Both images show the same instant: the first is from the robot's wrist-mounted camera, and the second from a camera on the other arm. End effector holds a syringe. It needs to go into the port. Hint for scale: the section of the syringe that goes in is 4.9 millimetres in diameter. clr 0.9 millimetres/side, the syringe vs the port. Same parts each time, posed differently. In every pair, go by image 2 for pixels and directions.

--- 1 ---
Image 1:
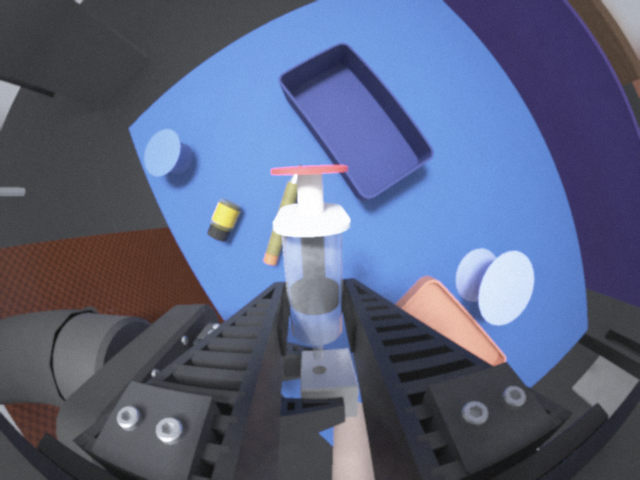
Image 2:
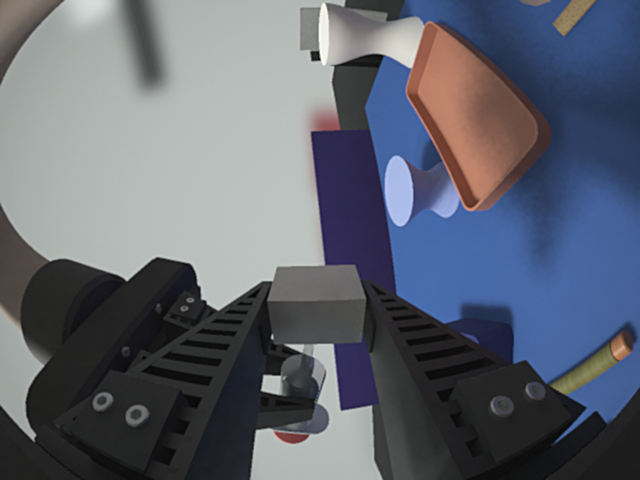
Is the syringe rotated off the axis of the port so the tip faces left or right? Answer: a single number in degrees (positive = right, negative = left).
10

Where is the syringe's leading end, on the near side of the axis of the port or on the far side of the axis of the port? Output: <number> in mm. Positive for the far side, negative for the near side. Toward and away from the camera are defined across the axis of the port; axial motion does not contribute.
-0.1

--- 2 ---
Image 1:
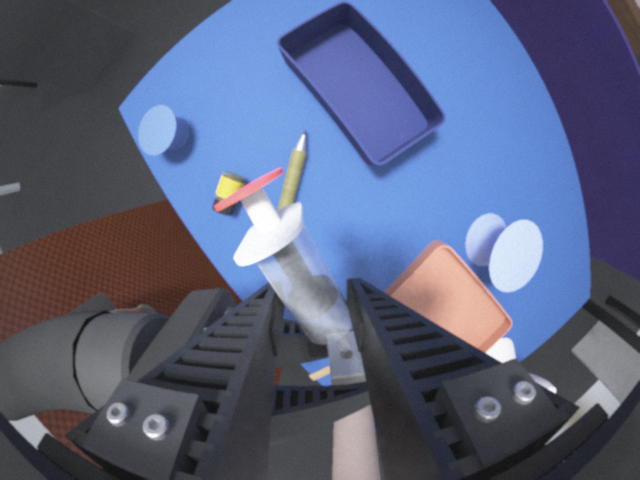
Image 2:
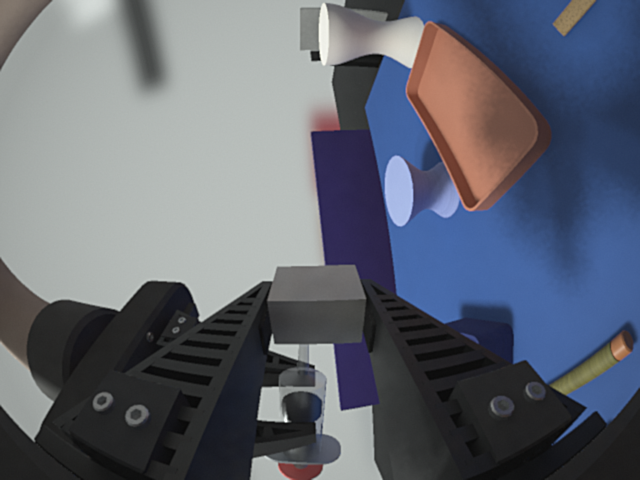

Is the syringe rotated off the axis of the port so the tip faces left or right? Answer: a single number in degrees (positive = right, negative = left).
5

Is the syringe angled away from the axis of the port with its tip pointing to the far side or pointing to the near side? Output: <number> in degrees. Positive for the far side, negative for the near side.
21

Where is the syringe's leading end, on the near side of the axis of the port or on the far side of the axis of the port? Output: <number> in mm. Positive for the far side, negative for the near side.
-0.3

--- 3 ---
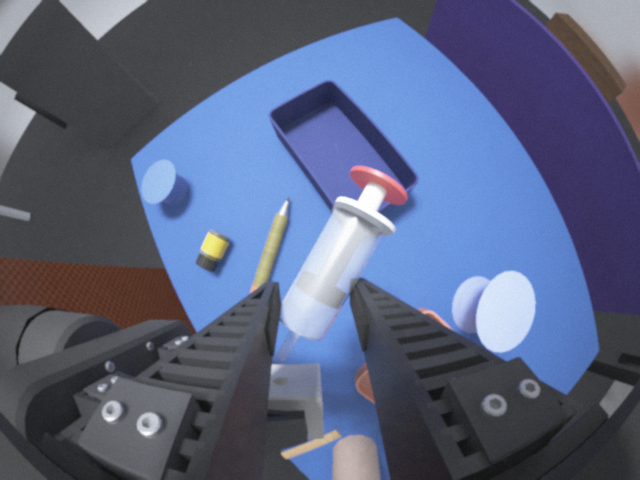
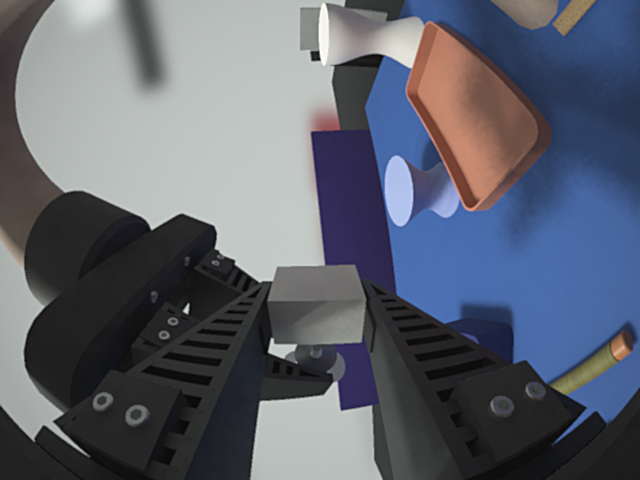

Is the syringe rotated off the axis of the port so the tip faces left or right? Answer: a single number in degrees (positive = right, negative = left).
2

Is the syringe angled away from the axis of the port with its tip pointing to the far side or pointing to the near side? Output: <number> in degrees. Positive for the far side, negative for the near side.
-32

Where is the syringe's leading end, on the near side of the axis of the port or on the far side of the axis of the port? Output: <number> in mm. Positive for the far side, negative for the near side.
0.3
